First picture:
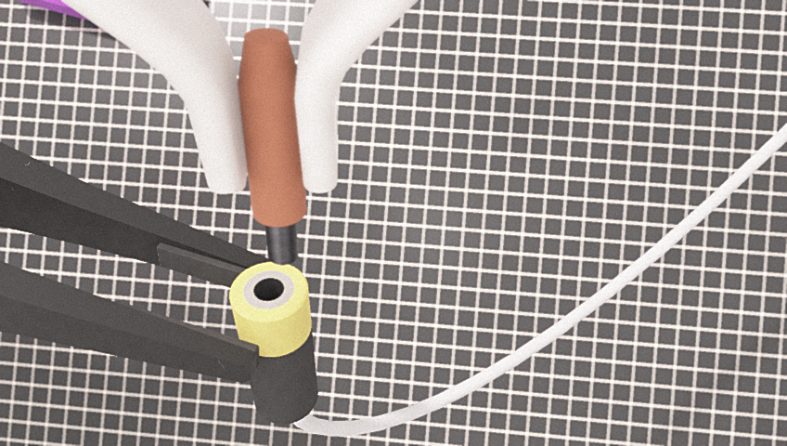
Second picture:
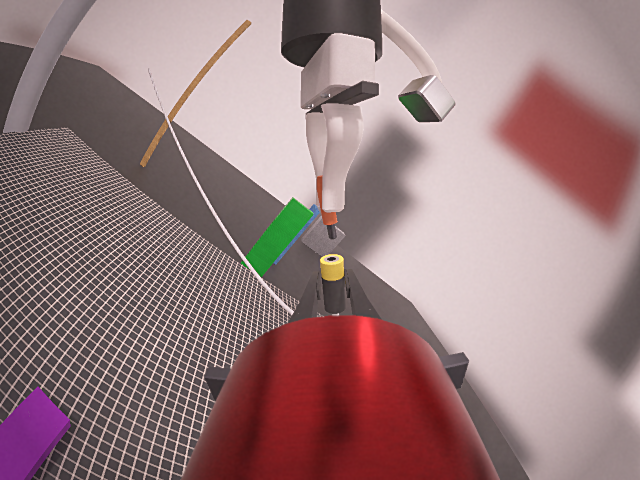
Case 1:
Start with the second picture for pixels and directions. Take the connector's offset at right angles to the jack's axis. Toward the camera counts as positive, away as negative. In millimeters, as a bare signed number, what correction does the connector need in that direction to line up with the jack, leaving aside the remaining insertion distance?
5.0

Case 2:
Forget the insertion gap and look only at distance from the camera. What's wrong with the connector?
Too far from the camera.

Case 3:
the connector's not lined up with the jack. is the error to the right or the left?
to the right

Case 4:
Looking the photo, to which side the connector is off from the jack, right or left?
Right

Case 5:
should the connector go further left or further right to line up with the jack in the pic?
further left

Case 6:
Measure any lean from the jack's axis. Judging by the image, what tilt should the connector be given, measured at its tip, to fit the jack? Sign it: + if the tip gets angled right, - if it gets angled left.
-6°

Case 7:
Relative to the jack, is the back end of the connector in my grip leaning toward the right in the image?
No

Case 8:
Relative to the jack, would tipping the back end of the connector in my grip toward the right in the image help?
Yes
